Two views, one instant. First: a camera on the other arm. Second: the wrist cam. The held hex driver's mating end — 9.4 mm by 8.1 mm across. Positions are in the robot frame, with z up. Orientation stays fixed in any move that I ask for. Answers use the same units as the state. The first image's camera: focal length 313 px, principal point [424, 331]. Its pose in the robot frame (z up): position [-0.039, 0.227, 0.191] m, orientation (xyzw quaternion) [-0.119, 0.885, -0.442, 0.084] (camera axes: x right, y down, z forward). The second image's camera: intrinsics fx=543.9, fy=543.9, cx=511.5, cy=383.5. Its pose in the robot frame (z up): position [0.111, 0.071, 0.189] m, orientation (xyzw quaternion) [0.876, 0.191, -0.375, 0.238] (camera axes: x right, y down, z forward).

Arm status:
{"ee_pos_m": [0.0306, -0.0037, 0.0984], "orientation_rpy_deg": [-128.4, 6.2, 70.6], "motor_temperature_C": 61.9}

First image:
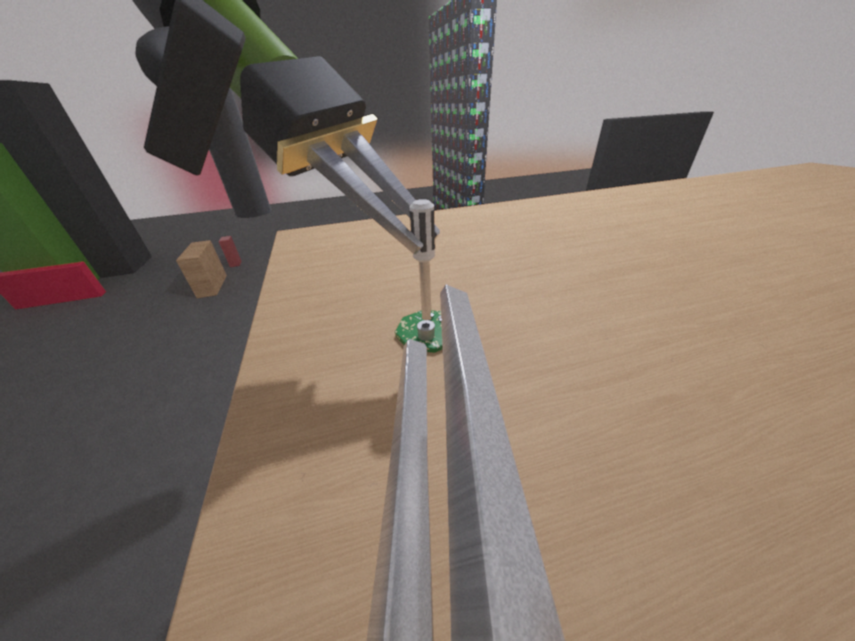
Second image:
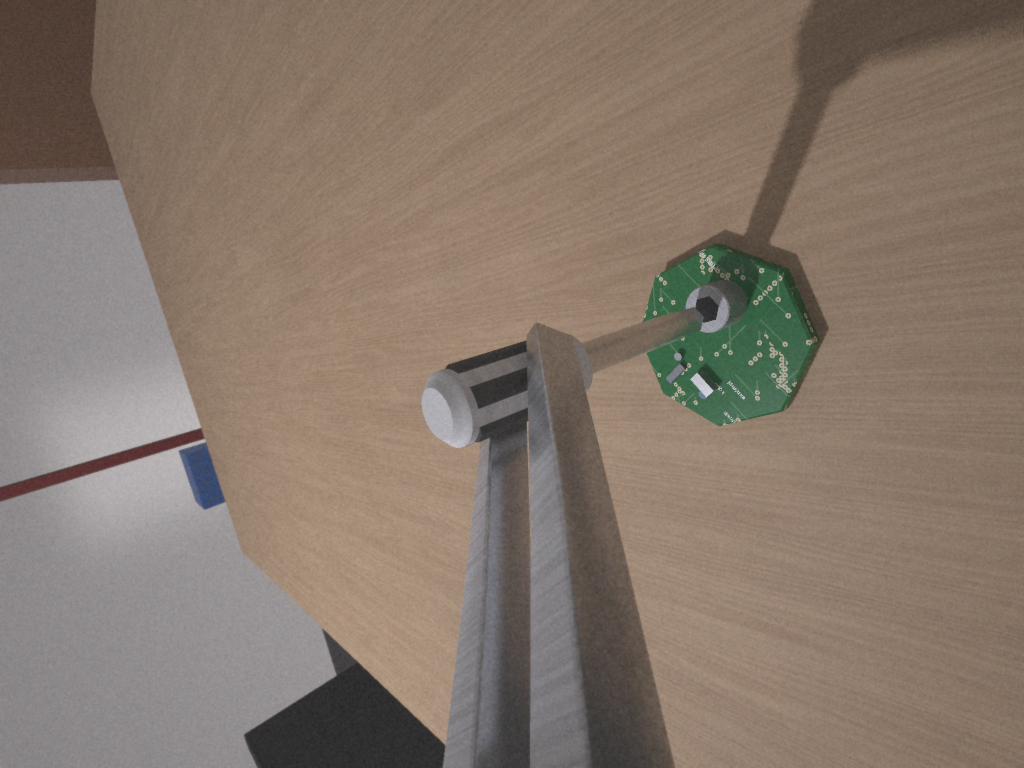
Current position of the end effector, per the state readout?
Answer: [0.0306, -0.0037, 0.0984]

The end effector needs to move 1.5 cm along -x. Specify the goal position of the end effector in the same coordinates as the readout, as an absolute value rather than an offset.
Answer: [0.0156, -0.0037, 0.0984]
